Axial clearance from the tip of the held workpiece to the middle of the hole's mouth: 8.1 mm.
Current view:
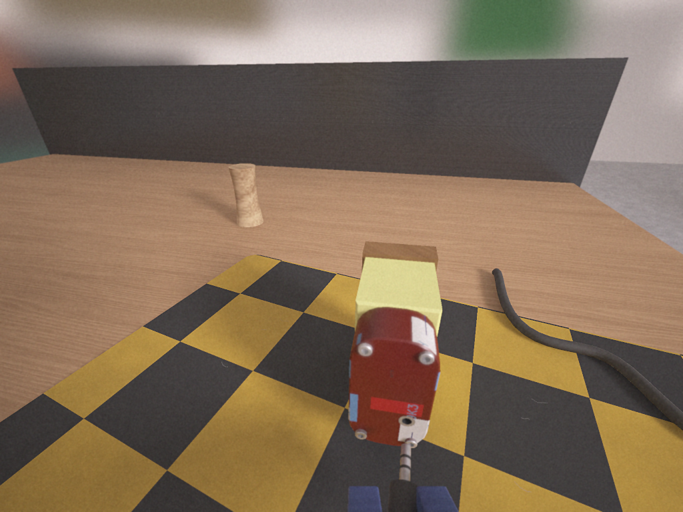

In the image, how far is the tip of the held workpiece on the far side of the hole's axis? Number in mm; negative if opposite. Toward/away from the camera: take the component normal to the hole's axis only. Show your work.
Tip at (406, 445), hole at (406, 421)
Gap along the axis ≈ 8.1 mm
Pushed straight in, it lands at (405, 424)
Its miss has a component of 3.3 px to the far side
Scale that way ≈ 1.63 px/mm
Offset = 3.3 / 1.63 = 2.0 mm
So: 2.0

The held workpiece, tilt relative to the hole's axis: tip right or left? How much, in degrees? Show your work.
Tip at (406, 445)
10 mm back along its center line: (404, 474)
If it were straight, that would be at (406, 474)
The difference has a component of 1.3 px left
At about 3.05 px/mm, that's 1.3 / 3.05 = 0.4 mm
Its rear end leans asin(0.4 / 10) = 2° that way, so its tip points right
So: 2 deg right
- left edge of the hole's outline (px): (401, 420)
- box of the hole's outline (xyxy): [401, 418, 412, 424]
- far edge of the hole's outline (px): (406, 424)
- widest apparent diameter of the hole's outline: 10 px
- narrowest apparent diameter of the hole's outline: 6 px
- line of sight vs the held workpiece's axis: 59 deg
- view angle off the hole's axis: 56 deg
